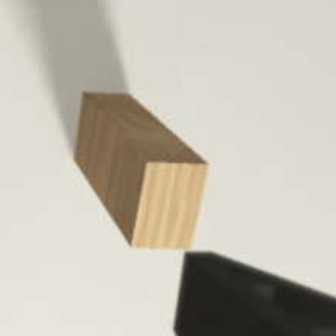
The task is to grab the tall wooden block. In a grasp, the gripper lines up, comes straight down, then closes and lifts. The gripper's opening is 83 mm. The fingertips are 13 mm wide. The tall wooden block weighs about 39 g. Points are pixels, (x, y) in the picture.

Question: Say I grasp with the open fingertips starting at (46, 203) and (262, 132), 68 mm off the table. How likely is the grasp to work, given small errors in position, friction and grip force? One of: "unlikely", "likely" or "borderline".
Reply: likely
